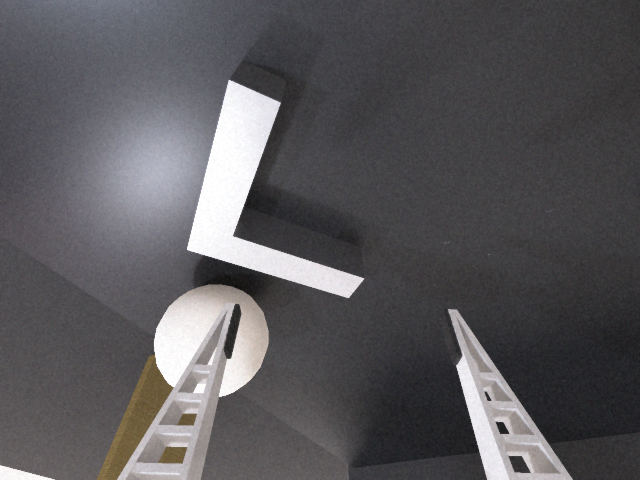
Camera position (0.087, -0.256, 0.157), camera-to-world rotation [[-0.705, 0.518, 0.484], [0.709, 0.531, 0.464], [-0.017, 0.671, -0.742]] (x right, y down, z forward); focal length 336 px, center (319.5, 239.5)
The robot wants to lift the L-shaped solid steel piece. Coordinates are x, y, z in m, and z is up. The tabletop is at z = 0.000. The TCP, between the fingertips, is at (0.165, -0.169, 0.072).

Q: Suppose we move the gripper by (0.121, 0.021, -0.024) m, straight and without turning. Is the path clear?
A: No

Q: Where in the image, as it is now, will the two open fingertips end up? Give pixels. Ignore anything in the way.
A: (166, 368) and (290, 371)

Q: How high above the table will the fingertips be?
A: 0.049 m

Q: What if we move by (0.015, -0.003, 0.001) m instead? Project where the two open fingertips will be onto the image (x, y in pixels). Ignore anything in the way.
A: (213, 321) and (407, 326)

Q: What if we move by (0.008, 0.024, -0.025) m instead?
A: (278, 294) and (440, 298)
